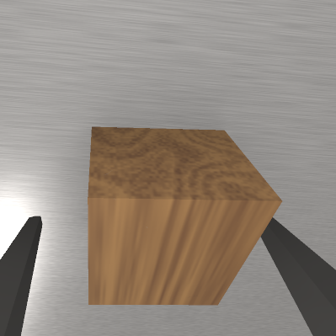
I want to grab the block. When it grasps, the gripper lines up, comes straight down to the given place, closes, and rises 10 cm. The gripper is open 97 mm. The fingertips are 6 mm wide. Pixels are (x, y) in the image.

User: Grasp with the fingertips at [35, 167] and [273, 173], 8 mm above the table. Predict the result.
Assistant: It's held firmly, and lifts cleanly.
